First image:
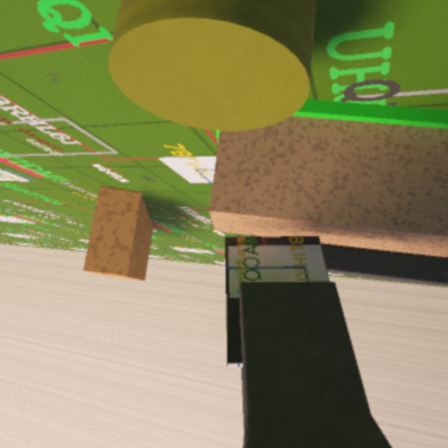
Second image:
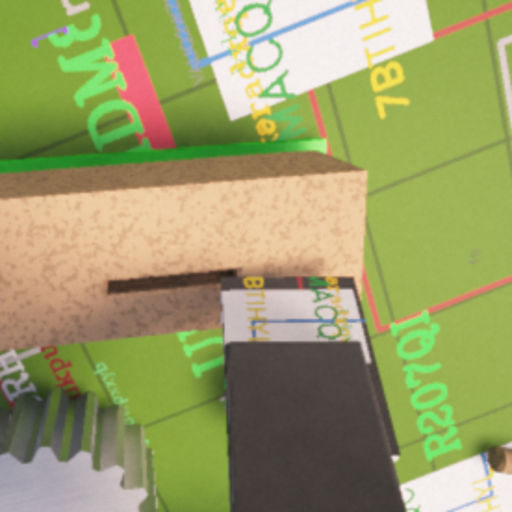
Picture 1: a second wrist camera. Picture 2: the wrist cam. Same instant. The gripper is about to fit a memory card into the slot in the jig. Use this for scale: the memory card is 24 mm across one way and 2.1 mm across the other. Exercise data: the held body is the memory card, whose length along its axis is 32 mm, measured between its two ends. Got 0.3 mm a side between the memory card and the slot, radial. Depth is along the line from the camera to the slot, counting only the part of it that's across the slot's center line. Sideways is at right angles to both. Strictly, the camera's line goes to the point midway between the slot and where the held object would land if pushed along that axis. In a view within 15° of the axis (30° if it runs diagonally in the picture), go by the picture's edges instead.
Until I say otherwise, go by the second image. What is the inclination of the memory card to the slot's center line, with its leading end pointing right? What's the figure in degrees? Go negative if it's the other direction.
18

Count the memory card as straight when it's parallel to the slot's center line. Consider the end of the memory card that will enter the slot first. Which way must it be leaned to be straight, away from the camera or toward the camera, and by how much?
Away from the camera, 25°

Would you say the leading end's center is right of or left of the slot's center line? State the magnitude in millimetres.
Right, 19.0 mm

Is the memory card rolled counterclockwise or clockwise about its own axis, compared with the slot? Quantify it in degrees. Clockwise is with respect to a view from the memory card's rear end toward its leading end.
0 degrees
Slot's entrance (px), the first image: (353, 235)
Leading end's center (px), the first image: (271, 238)
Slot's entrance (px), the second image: (172, 282)
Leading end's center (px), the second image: (286, 279)
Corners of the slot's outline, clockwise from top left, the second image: (104, 282), (238, 269), (238, 283), (106, 296)
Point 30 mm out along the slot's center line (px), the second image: (192, 370)
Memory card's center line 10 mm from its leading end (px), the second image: (293, 326)
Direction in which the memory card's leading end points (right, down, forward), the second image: [0.01, -0.73, 0.68]
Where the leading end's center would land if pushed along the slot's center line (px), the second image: (281, 273)
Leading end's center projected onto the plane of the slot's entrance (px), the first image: (272, 226)
